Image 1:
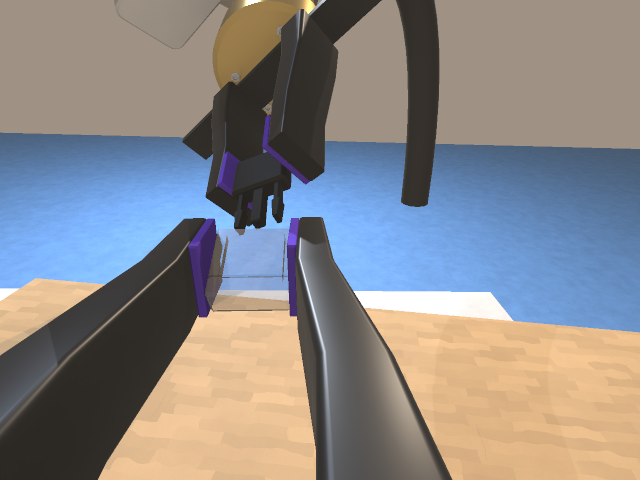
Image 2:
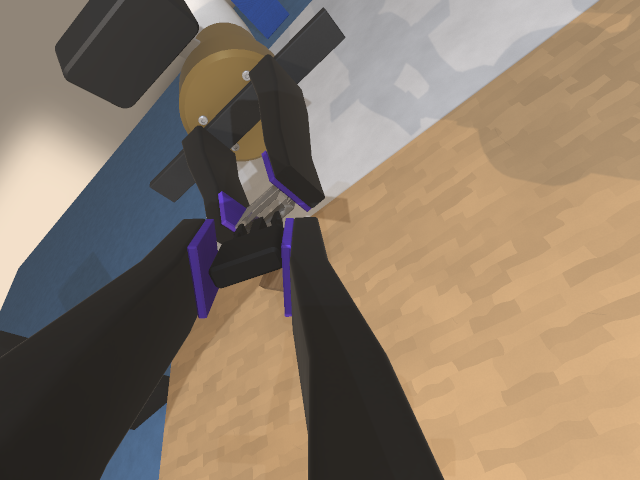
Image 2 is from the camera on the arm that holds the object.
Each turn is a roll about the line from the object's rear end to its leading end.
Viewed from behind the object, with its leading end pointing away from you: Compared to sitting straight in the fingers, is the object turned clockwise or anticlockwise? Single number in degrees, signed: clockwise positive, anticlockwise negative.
-19
